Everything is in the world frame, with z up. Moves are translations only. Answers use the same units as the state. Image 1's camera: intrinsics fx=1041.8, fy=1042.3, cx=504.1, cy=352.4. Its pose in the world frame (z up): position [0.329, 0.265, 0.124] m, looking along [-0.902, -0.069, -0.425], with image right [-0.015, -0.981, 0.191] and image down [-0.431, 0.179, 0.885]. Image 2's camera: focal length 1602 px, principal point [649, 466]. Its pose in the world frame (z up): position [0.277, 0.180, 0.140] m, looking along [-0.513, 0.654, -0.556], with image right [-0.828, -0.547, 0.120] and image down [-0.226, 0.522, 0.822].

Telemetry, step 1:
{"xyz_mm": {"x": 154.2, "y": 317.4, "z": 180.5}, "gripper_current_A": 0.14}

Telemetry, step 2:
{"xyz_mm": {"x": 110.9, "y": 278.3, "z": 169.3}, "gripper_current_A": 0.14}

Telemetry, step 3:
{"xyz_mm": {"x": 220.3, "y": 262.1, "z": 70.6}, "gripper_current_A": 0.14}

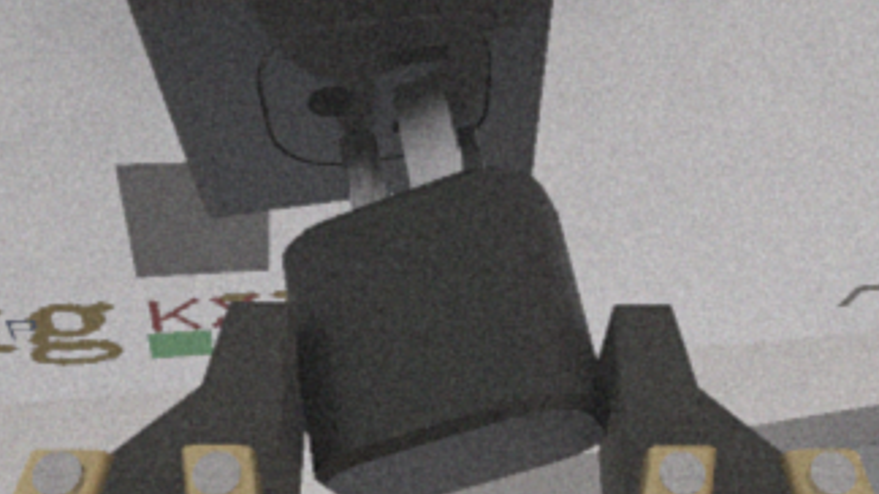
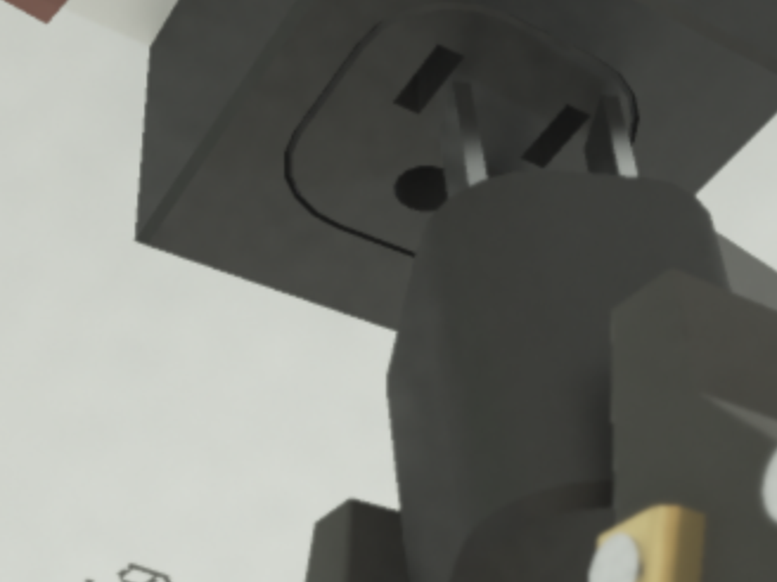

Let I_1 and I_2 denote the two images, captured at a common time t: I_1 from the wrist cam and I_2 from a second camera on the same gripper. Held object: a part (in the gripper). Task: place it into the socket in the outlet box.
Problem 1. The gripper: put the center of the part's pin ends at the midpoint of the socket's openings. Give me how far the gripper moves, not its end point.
{"x": 4.2, "y": 2.0, "z": -1.1}

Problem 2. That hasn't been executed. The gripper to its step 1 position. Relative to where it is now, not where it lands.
{"x": -66.1, "y": 55.3, "z": 109.9}
